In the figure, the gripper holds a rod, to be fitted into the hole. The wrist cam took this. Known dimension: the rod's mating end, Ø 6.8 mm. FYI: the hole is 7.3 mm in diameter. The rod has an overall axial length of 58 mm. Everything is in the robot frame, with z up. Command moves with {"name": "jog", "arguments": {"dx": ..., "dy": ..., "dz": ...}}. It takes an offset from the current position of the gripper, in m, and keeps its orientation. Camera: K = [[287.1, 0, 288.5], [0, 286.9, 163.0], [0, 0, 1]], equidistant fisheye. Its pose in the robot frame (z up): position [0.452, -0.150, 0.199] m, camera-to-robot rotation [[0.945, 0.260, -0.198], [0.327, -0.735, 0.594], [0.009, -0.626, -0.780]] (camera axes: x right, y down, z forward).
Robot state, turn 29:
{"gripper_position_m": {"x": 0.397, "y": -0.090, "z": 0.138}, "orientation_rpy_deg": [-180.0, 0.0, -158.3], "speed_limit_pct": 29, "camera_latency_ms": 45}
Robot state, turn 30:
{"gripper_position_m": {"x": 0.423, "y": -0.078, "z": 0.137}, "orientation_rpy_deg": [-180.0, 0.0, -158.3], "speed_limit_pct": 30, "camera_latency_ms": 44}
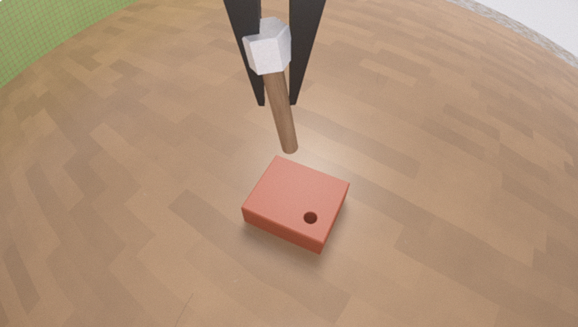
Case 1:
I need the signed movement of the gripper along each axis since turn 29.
{"x": 0.026, "y": 0.012, "z": -0.001}

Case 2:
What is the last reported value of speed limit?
30%

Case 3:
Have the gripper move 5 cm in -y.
{"name": "jog", "arguments": {"dx": 0.000, "dy": -0.050, "dz": 0.000}}
